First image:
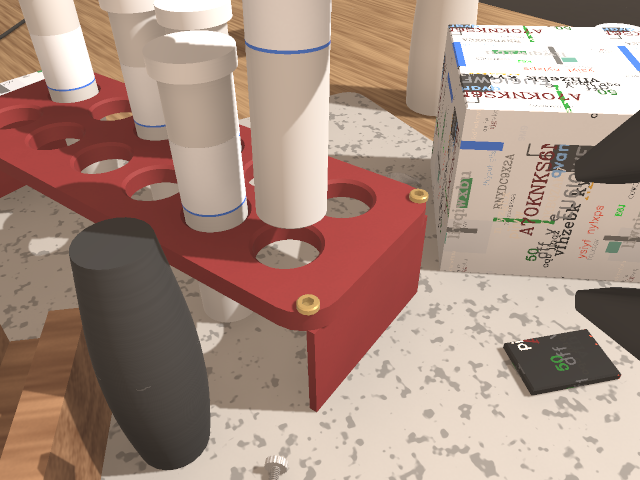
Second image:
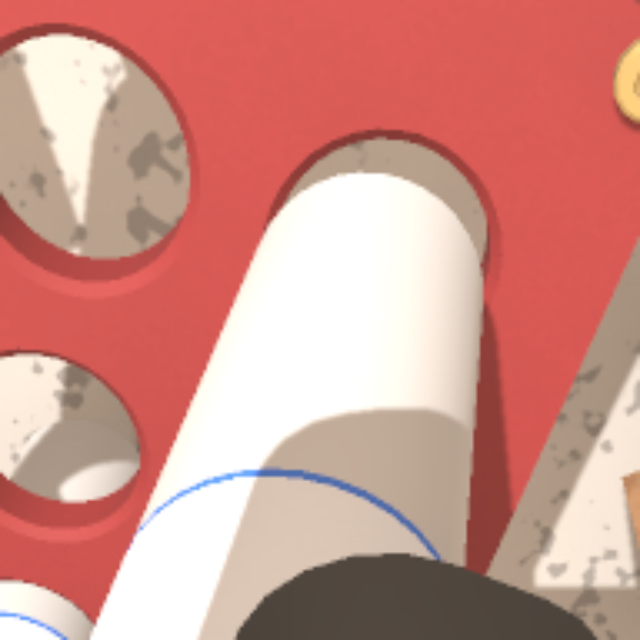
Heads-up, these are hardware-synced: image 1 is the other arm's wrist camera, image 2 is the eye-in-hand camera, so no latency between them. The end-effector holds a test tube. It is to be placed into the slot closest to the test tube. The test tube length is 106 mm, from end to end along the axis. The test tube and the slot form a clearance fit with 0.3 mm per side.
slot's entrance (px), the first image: [286, 243]
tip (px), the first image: [291, 211]
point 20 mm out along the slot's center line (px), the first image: [283, 193]
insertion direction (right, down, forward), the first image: [0.01, 0.78, 0.63]
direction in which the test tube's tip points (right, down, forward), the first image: [-0.01, 0.82, 0.57]
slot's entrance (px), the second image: [380, 263]
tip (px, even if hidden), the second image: [366, 295]
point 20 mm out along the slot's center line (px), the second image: [377, 347]
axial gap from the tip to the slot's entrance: 0.013 m
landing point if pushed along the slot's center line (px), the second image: [369, 245]
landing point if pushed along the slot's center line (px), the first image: [293, 242]

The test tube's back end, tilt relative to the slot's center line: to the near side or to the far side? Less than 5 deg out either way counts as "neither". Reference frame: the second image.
neither

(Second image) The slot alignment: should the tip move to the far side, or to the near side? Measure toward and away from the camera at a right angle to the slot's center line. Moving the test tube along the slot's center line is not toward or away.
far side

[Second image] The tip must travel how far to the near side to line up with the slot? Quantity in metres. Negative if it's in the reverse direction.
-0.002

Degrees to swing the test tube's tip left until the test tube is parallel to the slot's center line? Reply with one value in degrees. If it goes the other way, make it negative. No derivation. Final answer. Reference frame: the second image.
4

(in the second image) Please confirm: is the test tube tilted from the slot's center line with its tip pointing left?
no

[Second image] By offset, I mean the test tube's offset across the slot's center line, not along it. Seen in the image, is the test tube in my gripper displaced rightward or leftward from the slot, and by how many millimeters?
Leftward, 1 mm

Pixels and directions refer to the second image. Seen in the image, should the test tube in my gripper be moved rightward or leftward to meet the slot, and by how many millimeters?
Rightward, 1 mm
